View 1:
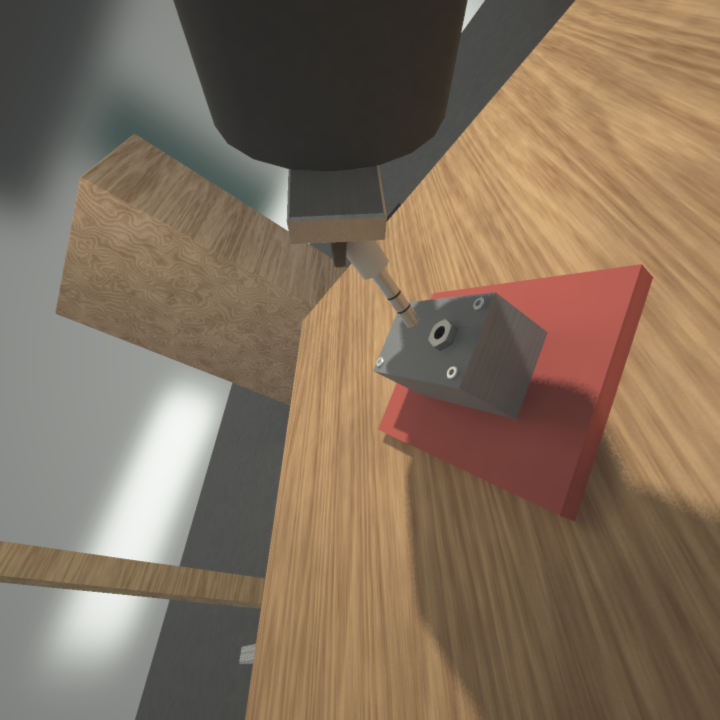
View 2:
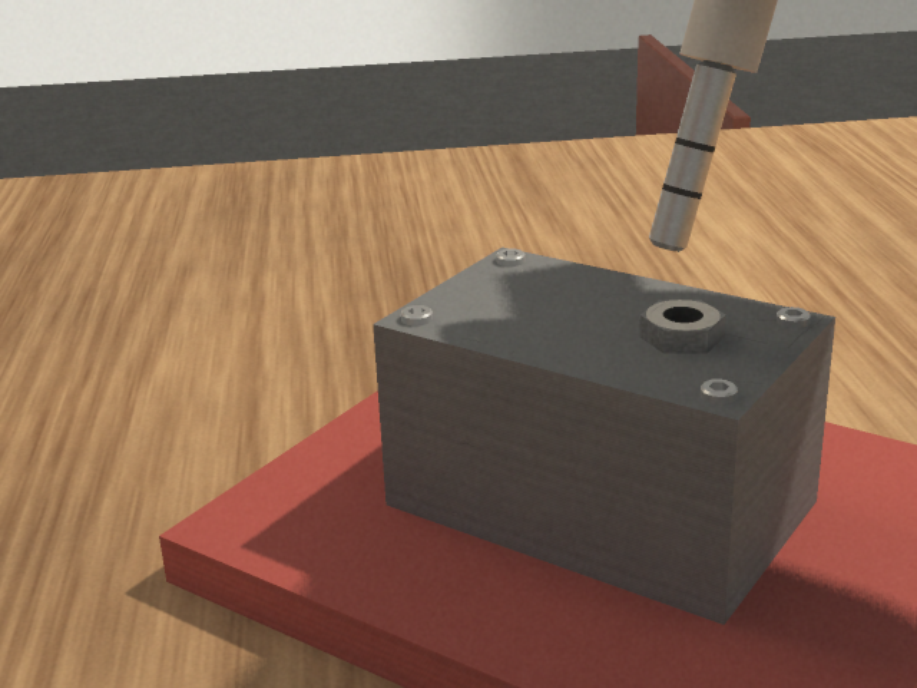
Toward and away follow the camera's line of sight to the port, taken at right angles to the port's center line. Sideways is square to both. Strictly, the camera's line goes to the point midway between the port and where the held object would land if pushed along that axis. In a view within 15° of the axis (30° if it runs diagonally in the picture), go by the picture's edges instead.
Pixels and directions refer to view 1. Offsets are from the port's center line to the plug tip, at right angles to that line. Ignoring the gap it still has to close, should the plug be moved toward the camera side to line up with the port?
Yes

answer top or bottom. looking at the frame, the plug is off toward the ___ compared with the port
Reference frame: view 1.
bottom

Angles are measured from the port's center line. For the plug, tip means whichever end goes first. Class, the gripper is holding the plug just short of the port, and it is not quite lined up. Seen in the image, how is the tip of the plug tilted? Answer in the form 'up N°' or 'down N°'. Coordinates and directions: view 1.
down 20°

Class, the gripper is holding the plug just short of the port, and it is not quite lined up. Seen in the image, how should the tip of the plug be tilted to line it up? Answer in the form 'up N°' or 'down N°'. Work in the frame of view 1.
up 20°
